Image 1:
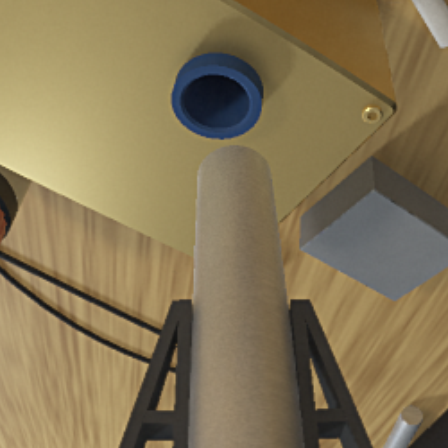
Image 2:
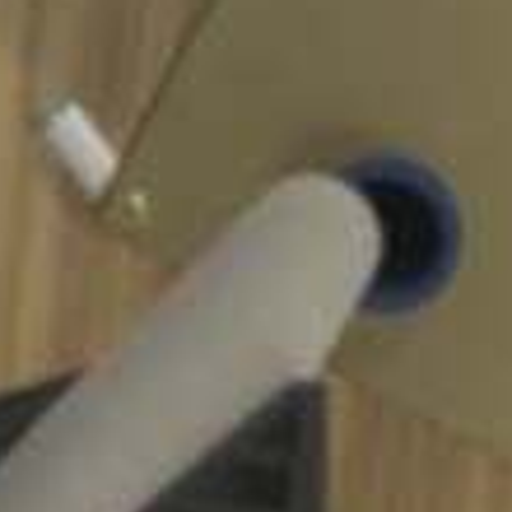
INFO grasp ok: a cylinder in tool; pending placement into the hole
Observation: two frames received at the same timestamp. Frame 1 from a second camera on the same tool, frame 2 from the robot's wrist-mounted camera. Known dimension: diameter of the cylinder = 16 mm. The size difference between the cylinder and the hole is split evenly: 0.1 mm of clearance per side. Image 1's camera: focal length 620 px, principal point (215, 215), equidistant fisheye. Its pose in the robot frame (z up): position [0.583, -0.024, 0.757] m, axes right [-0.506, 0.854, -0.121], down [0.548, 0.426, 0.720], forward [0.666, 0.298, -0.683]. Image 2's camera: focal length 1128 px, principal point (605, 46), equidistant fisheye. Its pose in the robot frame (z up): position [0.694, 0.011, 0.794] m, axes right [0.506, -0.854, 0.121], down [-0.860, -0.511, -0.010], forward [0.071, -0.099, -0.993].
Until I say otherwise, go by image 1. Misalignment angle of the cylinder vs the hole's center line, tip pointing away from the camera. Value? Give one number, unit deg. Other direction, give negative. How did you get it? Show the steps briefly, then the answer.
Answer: If it were straight, the cylinder would be seen about 43° from end-on
It's seen about 33° from end-on
Its rear end leans 43 - 33 = 10° toward the camera, so its tip points away from the camera
So: +10
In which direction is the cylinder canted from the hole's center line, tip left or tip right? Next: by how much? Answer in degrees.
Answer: Left, 6°
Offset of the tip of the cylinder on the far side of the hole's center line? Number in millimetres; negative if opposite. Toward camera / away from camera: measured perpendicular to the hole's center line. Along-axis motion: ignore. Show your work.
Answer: Tip at (234, 174), hole at (216, 104)
Gap along the axis ≈ 20.9 mm
Pushed straight in, it lands at (242, 117)
Its miss has a component of 8.5 px away from the camera
Scale that way ≈ 3.28 px/mm
Offset = 8.5 / 3.28 = 2.6 mm
So: +2.6
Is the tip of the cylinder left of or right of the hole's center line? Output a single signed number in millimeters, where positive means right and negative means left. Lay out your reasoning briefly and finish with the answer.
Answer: Tip at (234, 174), hole at (216, 104)
Gap along the axis ≈ 20.9 mm
Pushed straight in, it lands at (242, 117)
Its miss has a component of 28.4 px right
Scale that way ≈ 4.13 px/mm
Offset = 28.4 / 4.13 = 6.9 mm
So: +6.9
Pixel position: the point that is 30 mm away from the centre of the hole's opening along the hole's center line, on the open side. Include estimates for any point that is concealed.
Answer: (198, 190)
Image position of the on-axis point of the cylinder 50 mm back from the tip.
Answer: (242, 351)
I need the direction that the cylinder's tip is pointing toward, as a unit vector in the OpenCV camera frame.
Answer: [0.00, -0.60, 0.80]
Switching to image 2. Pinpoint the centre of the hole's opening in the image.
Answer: (383, 237)
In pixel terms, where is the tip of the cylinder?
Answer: (317, 236)
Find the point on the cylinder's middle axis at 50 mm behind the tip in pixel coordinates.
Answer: (173, 425)
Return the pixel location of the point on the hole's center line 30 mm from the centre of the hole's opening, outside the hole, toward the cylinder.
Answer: (364, 278)
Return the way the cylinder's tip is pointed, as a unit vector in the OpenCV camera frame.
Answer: [0.00, -0.15, 0.99]
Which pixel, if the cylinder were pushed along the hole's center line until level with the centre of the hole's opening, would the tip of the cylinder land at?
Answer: (337, 213)
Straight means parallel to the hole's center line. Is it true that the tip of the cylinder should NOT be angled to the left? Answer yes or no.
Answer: no
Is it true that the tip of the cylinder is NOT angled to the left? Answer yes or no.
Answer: yes
